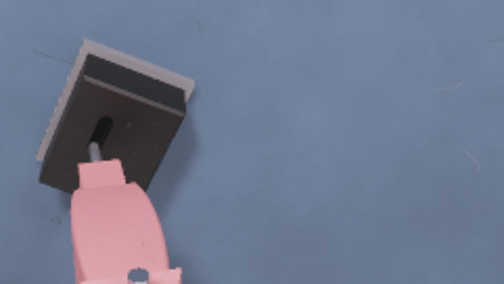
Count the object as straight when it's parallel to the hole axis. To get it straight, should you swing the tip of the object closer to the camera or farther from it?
farther

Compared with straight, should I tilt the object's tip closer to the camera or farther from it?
Farther from the camera.

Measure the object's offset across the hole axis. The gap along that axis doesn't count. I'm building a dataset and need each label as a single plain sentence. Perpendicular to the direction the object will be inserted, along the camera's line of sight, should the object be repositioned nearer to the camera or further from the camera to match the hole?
It should be repositioned nearer to the camera.

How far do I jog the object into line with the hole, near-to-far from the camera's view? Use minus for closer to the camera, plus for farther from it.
-4 mm

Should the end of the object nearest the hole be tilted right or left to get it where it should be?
right

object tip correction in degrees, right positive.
13

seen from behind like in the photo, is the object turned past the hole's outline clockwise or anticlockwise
anticlockwise

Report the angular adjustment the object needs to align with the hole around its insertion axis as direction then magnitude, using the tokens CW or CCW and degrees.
CW 23

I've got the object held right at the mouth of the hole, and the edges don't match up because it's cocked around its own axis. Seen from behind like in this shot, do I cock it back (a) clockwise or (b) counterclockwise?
a
